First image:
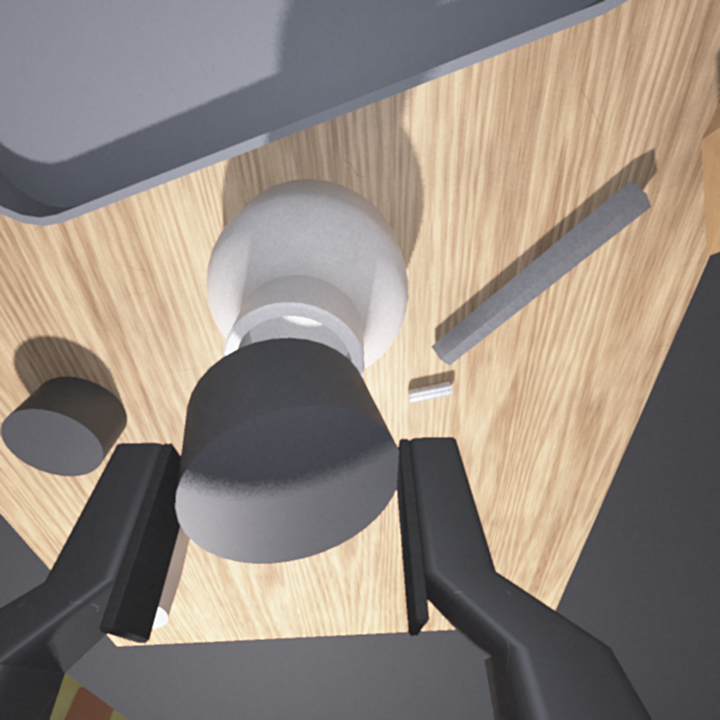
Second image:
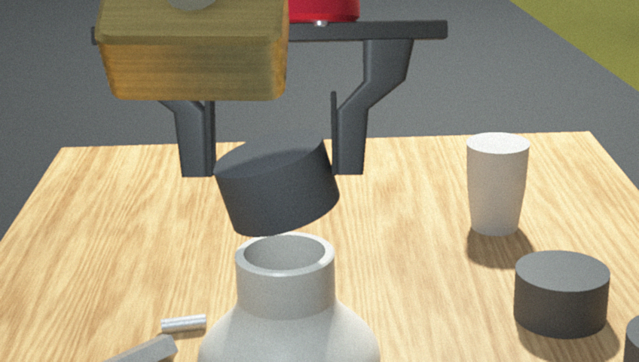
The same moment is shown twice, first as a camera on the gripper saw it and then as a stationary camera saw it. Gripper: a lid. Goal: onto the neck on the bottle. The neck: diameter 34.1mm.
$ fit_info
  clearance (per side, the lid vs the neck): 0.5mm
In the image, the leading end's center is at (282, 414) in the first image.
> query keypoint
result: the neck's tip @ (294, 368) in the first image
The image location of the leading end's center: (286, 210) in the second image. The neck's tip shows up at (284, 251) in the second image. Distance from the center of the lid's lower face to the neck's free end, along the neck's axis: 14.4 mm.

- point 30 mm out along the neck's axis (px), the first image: (274, 463)
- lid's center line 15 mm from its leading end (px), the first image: (292, 466)
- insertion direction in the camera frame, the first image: [-0.02, -0.55, 0.84]
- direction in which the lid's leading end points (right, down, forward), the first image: [-0.28, -0.52, 0.81]
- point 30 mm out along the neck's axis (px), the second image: (281, 169)
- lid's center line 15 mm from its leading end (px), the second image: (273, 170)
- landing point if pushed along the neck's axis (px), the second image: (288, 248)
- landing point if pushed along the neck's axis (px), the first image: (291, 375)

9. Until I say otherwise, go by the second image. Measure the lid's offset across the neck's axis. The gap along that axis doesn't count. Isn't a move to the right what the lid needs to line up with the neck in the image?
No

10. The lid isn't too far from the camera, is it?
Yes, it is.

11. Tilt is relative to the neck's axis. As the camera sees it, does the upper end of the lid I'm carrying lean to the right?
No

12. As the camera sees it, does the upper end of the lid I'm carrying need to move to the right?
Yes

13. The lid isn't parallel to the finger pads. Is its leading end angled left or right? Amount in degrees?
15 degrees right
